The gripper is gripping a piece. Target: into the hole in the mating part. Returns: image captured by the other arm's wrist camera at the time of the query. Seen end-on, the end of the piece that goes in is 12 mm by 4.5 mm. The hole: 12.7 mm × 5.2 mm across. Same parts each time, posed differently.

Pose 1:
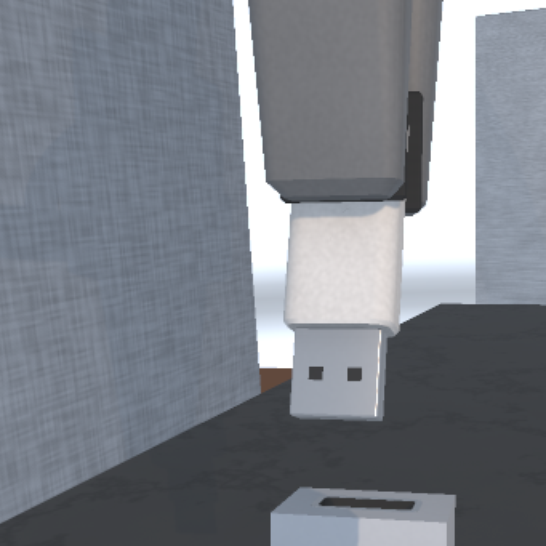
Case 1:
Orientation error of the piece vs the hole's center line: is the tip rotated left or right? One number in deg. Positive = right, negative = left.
-3

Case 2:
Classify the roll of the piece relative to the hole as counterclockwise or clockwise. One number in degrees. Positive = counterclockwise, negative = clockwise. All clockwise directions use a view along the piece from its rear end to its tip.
-1

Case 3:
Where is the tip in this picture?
(336, 418)

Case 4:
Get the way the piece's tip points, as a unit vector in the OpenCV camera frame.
[-0.05, 0.99, -0.12]

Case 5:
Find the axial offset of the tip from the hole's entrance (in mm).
11.5 mm

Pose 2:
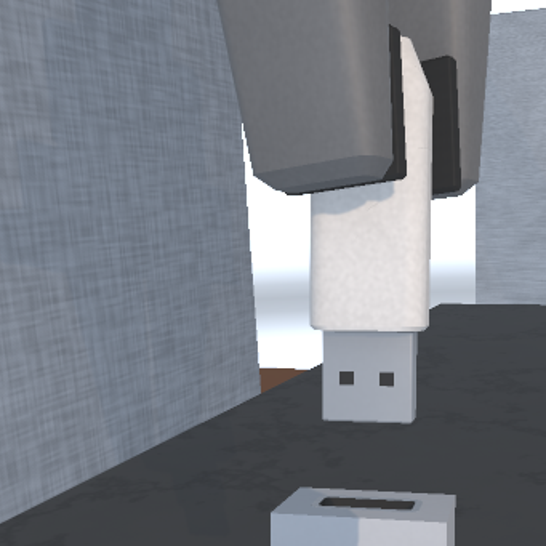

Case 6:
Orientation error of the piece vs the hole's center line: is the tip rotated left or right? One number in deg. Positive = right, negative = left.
0

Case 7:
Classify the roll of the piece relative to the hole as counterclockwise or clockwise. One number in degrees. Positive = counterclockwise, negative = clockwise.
0

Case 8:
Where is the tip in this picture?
(369, 419)

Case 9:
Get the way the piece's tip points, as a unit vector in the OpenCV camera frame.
[-0.01, 0.99, 0.12]

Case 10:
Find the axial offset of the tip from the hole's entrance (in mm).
11.5 mm

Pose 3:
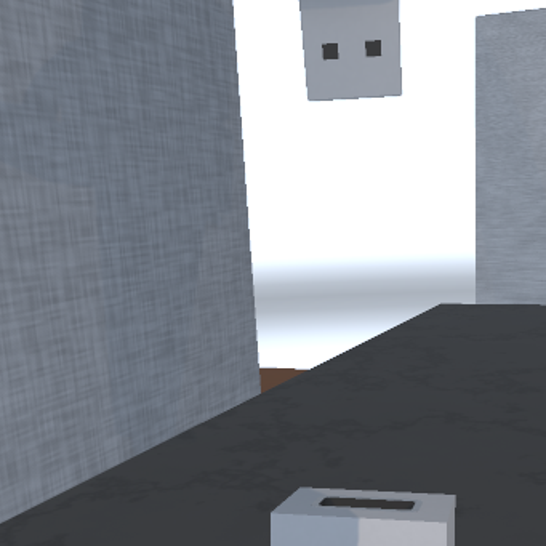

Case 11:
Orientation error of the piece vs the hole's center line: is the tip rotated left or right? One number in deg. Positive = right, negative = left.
4

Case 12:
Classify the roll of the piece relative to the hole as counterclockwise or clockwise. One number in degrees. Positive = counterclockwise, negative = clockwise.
8

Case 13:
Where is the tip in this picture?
(355, 97)

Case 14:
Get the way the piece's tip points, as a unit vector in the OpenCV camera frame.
[0.06, 0.90, 0.44]

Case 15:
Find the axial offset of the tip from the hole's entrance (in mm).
53.1 mm

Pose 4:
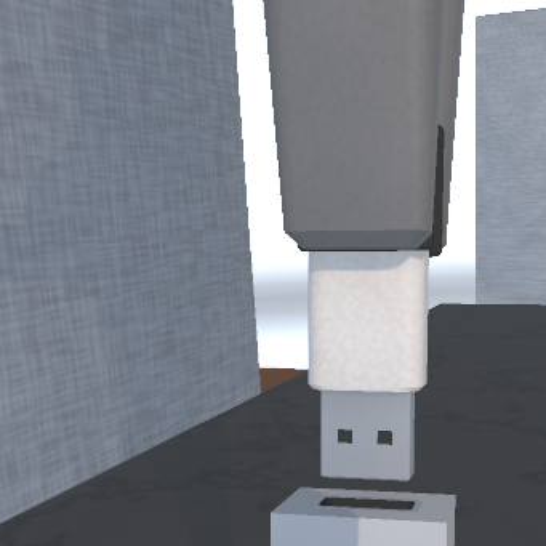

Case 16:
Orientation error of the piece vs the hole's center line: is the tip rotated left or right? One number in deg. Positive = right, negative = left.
0

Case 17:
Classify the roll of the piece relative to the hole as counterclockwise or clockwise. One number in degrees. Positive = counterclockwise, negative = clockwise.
0

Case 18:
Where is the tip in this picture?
(367, 476)

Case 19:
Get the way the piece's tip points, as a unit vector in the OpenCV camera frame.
[-0.01, 0.99, 0.12]

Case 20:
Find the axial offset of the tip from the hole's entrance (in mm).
3.8 mm

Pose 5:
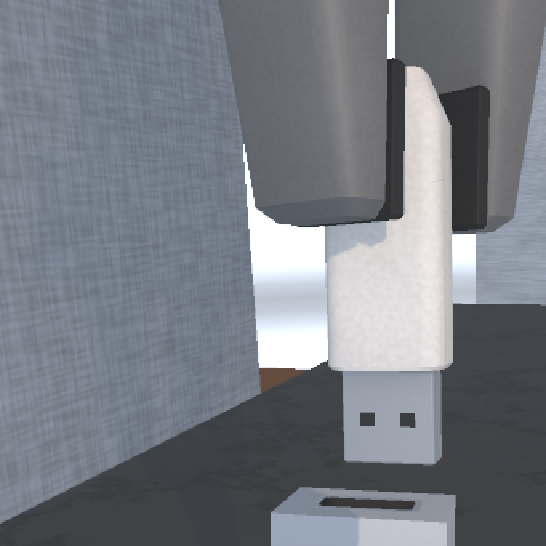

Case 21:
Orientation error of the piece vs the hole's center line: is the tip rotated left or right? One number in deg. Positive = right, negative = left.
2

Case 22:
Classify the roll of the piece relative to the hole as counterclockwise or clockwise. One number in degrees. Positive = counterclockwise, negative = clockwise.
-8

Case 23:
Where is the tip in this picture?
(393, 460)

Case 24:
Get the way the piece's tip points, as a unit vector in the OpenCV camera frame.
[0.03, 0.99, 0.13]

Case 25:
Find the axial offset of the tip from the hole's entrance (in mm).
6.7 mm

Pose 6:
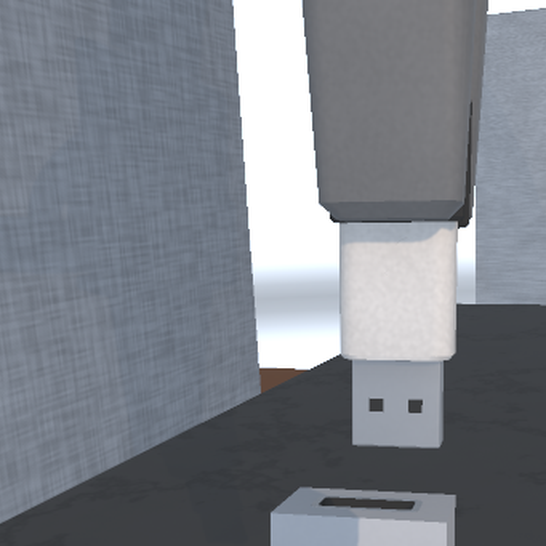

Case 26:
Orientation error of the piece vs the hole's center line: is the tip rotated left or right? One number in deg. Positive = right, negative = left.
0

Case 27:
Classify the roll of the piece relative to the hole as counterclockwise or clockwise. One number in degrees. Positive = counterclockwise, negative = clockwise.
0

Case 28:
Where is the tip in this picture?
(397, 444)

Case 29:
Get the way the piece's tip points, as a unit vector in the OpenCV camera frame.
[0.00, 0.99, 0.15]

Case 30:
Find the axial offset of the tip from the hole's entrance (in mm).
7.7 mm

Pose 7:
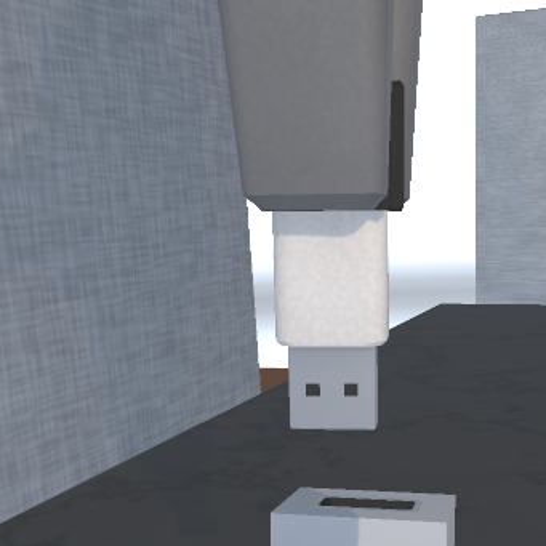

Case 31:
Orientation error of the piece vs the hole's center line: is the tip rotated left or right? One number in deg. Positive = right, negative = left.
1

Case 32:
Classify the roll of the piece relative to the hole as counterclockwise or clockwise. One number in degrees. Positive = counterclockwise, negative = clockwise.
6

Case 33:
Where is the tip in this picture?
(334, 426)

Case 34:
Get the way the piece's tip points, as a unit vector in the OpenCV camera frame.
[0.01, 0.98, 0.22]

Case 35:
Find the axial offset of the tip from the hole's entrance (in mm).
9.7 mm

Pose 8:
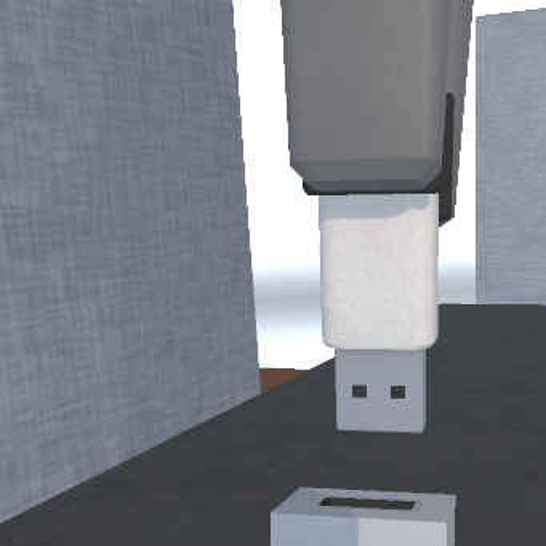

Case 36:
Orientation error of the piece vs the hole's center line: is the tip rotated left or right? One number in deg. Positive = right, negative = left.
1

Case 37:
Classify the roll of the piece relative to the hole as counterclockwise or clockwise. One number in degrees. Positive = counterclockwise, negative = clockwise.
0

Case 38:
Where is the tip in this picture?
(381, 427)

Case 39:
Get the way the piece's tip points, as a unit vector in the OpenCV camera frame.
[0.02, 0.97, 0.25]

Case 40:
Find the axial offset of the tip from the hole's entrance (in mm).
9.7 mm
